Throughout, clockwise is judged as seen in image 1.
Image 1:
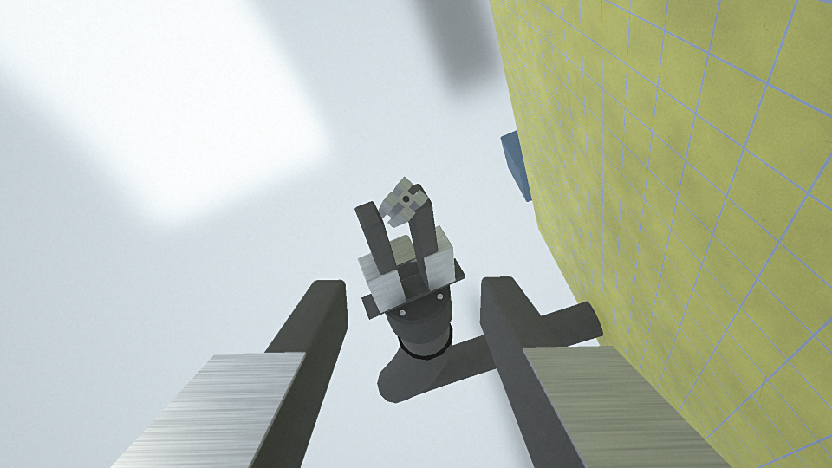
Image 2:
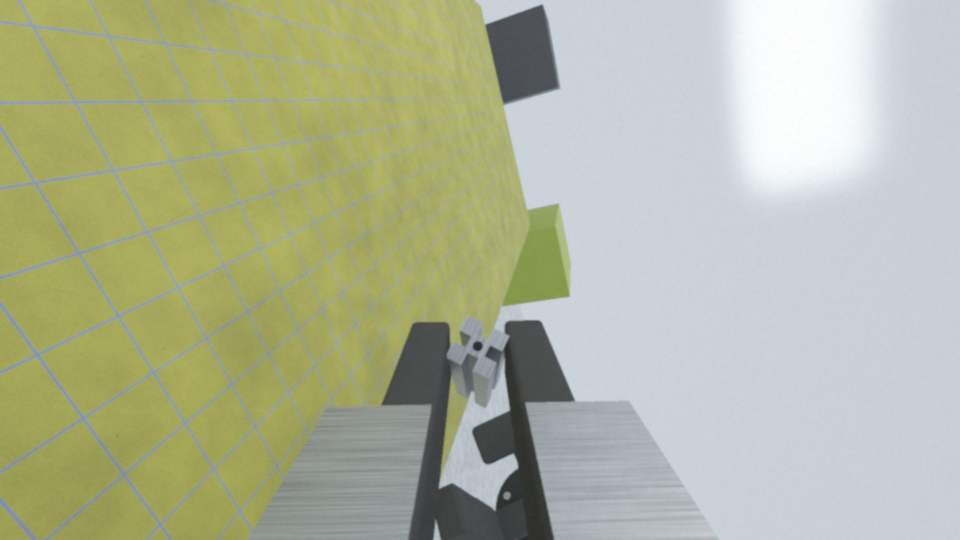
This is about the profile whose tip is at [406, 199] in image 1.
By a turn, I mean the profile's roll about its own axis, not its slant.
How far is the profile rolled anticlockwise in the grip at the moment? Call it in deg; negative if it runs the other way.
+28
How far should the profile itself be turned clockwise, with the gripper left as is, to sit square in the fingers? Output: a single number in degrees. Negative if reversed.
+28
